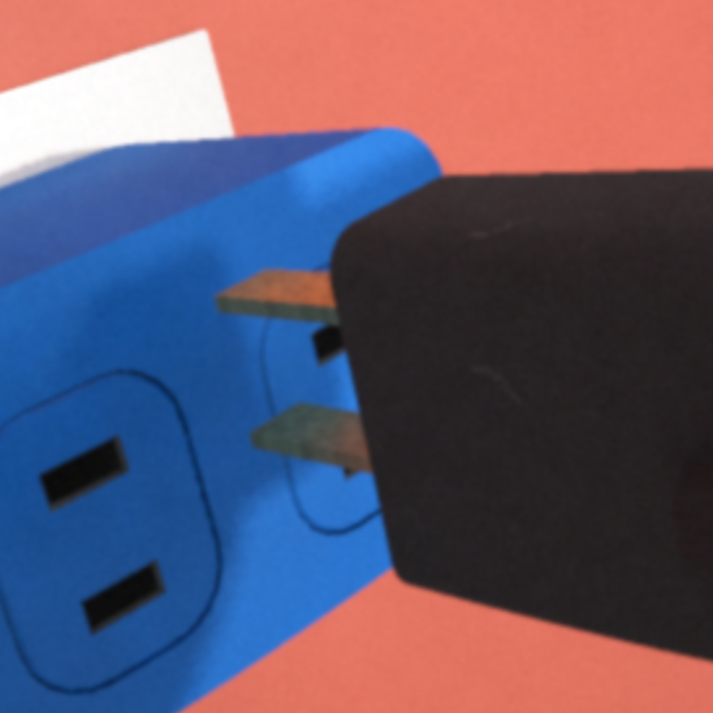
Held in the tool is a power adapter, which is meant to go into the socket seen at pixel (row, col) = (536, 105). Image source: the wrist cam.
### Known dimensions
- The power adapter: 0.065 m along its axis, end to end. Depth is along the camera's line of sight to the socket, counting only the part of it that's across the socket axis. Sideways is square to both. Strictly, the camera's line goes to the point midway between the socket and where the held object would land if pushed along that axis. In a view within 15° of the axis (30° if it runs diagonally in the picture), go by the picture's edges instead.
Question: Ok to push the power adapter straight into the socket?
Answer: No. Tilt the power adapter's rear end 3° toward the camera, pivoting on its tip. Move the power adapter 18.6 mm down in the image and 5.1 mm toward the camera. Then guide it straight in.
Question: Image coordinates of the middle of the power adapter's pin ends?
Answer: [257, 358]
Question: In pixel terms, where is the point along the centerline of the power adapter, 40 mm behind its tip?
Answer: [676, 411]
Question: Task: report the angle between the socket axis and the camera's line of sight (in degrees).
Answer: 36°
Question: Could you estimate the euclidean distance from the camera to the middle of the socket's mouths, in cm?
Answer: 10.6 cm
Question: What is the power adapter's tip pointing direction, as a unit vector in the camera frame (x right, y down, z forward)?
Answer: [-0.59, 0.04, 0.80]
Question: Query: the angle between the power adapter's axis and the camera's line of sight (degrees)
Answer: 43°
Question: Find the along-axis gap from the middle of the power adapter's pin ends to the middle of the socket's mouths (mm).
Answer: 6.5 mm
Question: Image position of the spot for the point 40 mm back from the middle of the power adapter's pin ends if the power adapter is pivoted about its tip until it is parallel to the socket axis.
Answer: [660, 419]
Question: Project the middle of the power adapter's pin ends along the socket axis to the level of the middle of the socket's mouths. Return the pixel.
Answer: [211, 350]
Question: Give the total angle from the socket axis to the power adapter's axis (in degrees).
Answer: 3°
